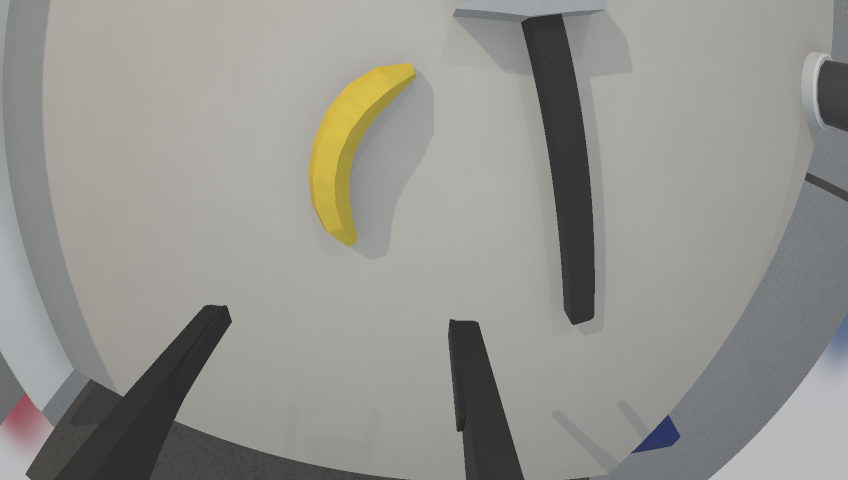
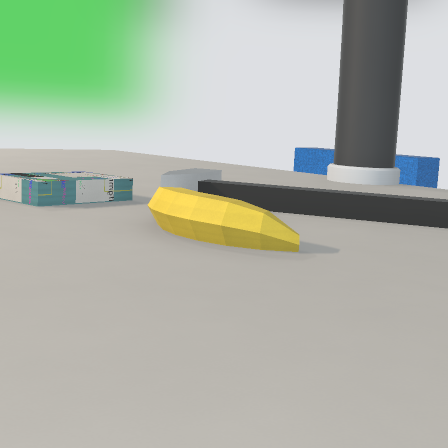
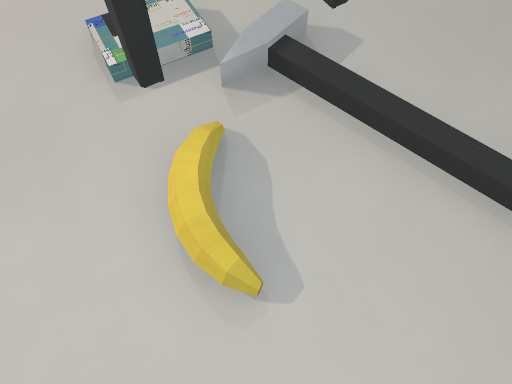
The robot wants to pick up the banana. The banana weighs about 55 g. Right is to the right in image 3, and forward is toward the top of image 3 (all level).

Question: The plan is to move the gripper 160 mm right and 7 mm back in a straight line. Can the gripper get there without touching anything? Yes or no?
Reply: Yes
